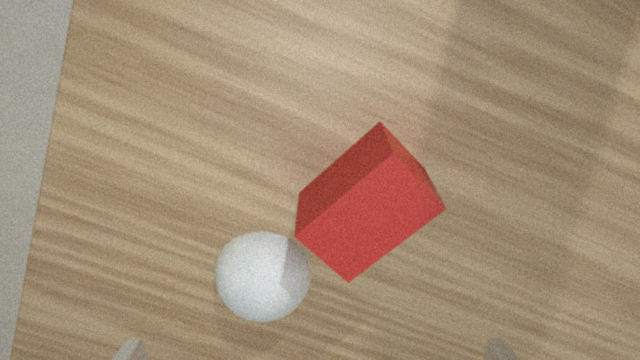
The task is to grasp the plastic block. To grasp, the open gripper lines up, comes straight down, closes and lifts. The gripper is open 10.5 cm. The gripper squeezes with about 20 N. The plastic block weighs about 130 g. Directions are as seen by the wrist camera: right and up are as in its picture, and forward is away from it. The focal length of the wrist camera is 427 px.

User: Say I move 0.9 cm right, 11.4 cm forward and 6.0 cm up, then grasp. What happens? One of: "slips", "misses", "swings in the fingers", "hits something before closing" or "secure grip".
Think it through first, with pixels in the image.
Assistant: Open fingertips: (243, 171) and (424, 170)
Their height above the table: 1.3 cm
Way in: a finger hits the plastic block at (440, 212).
Answer: hits something before closing

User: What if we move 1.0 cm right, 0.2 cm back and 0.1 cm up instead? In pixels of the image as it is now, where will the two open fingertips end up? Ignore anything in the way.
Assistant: (176, 355) and (517, 354)

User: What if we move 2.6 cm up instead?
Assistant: (148, 274) and (485, 272)

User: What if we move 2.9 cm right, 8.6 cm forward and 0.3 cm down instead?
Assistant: (270, 293) and (475, 292)

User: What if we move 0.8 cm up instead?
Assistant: (147, 331) and (484, 329)

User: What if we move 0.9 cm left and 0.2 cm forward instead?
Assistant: (122, 354) and (454, 353)

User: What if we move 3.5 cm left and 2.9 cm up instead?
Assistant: (36, 263) and (372, 261)
